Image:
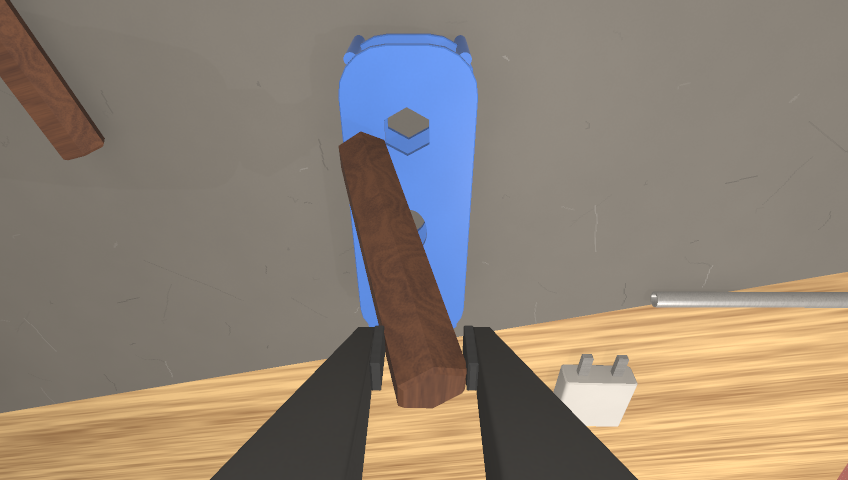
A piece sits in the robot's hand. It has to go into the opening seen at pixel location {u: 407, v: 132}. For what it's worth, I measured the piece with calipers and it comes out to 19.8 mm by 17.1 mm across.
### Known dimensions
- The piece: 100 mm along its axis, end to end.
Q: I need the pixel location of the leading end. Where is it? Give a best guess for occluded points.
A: [361, 152]
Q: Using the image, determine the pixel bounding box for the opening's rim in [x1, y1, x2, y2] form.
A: [384, 108, 429, 154]
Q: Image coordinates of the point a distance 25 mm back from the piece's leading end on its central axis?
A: [374, 193]
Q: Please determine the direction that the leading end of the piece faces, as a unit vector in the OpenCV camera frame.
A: [-0.26, -0.69, 0.67]
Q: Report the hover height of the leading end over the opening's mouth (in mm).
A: 10.0
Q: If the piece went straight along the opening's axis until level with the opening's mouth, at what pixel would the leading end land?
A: [364, 141]
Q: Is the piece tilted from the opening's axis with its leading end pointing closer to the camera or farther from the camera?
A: closer
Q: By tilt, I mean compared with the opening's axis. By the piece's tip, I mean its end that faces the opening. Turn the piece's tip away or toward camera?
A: away
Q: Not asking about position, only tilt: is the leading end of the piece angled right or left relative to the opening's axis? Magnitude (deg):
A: 16.8° left
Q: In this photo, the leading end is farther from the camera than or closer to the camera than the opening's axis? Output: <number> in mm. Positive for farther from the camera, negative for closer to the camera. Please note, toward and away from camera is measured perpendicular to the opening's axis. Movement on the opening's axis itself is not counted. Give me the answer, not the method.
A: 7.1
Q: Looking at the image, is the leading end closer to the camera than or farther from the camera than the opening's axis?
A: farther
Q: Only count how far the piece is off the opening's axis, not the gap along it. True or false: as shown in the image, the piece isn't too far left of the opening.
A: False
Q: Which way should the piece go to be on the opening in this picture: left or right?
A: right
